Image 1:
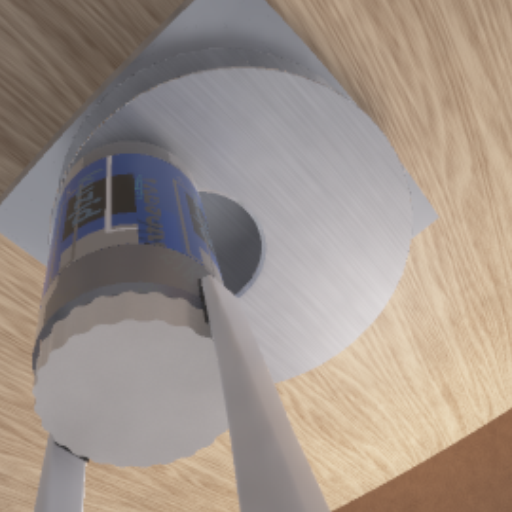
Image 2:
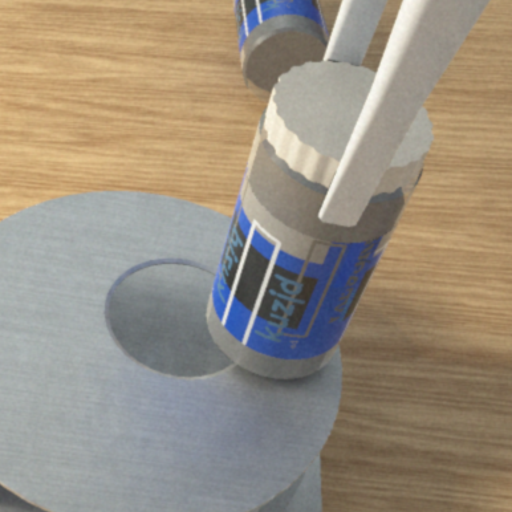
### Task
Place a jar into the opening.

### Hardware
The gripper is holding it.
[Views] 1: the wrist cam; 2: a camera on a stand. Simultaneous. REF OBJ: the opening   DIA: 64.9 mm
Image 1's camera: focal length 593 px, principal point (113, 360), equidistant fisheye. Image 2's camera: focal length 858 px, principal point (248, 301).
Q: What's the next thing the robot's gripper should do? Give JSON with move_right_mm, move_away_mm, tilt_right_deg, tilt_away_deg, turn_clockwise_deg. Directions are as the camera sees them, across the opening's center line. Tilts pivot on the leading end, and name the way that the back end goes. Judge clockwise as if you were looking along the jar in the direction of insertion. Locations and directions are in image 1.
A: {"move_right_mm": 27.1, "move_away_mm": 31.5, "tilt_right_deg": 0, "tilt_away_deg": -1, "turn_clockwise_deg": 0}
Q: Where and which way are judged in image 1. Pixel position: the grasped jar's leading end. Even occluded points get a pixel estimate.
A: (129, 204)
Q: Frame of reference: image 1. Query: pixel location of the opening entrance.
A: (195, 254)
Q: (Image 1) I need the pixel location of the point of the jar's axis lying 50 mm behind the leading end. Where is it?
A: (131, 263)
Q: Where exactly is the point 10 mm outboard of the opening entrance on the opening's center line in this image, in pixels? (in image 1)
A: (197, 265)
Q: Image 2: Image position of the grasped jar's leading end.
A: (272, 325)
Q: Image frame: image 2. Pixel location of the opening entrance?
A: (181, 315)
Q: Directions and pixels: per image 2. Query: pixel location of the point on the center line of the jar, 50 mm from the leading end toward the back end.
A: (300, 251)
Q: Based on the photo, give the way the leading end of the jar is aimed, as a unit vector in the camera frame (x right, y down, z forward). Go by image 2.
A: [-0.21, 0.63, 0.75]
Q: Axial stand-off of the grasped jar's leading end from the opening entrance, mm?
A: 2.5 mm
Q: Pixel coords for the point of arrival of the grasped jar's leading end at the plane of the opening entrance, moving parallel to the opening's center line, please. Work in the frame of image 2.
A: (271, 328)
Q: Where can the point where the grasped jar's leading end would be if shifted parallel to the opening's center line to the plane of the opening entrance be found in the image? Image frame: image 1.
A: (129, 201)
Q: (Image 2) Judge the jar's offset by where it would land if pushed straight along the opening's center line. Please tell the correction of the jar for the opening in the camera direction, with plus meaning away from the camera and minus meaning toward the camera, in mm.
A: -10.5 mm
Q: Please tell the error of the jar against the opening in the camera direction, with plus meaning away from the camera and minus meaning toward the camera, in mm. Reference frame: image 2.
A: +10.5 mm
